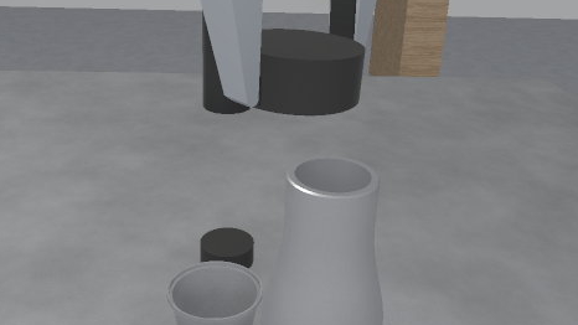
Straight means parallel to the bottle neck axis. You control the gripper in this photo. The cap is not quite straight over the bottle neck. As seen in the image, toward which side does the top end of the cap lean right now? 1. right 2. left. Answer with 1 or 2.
1

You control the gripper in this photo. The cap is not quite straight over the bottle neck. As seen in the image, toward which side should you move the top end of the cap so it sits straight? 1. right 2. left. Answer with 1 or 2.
2

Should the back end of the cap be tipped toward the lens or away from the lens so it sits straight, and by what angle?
Toward the lens, 2°

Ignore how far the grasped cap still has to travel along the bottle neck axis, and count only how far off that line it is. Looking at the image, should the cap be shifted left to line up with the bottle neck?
No

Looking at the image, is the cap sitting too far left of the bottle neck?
Yes

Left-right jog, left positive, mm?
-12 mm

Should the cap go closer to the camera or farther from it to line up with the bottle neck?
Farther

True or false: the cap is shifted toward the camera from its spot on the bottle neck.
True

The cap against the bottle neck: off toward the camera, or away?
toward the camera
